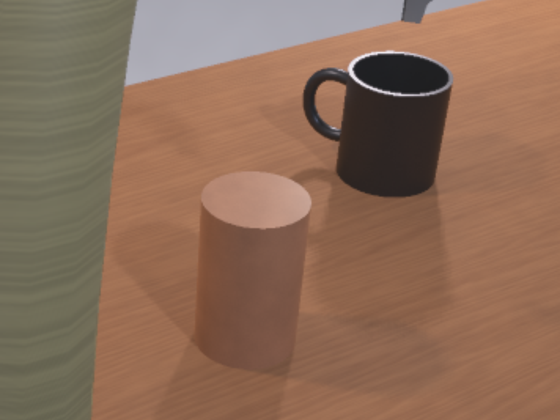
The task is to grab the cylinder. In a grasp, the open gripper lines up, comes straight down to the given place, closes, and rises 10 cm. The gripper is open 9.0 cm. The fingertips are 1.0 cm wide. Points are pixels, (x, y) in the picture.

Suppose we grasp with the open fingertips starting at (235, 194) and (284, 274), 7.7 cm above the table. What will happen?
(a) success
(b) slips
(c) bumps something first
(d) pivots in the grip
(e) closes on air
a
